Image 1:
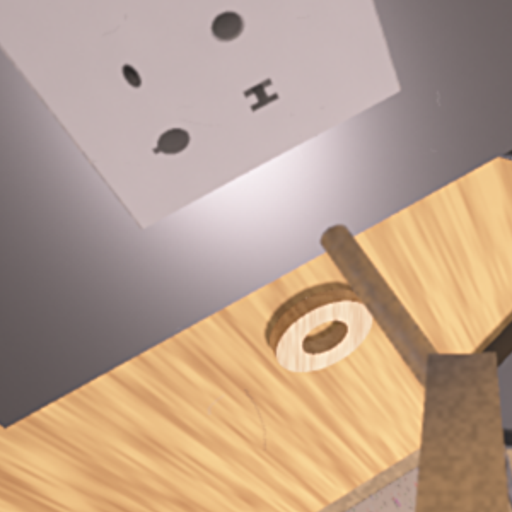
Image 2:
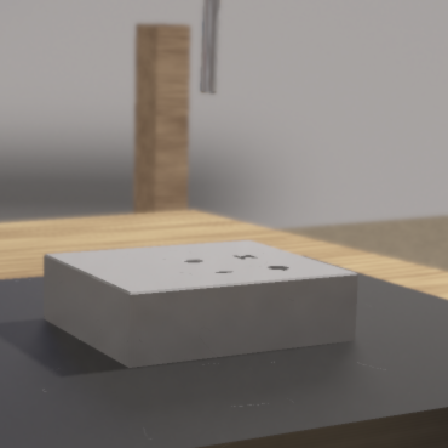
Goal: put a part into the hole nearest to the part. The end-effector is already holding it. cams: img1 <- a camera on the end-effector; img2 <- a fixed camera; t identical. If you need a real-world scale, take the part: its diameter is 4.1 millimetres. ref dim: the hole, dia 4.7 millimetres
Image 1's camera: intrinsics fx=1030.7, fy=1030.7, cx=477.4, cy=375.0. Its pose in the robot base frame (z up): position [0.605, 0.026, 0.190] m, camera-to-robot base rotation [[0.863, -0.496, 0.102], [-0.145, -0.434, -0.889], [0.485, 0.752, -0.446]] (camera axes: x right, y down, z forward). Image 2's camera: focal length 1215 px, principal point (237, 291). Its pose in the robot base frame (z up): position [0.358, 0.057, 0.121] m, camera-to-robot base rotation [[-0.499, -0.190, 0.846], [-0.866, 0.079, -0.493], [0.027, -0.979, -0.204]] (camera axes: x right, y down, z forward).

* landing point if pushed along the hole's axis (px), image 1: (216, 44)
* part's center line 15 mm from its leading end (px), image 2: (210, 28)
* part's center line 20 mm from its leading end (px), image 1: (413, 347)
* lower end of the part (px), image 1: (332, 233)
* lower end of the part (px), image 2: (208, 93)
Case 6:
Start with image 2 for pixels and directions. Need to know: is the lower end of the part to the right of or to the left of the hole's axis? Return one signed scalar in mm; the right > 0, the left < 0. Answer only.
2.9
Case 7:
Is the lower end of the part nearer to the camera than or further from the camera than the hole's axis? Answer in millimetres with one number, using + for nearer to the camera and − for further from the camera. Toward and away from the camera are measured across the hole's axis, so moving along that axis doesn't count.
1.4
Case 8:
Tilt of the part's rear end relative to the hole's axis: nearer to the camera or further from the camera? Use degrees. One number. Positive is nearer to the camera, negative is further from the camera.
-5
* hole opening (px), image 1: (227, 26)
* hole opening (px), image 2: (192, 260)
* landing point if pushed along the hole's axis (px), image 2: (204, 262)
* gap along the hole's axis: 40.2 mm
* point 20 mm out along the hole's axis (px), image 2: (194, 178)
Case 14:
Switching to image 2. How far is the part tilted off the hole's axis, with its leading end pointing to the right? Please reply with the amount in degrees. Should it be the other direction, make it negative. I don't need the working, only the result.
-1
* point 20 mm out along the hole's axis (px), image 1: (282, 114)
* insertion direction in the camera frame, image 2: [-0.03, 0.98, 0.20]
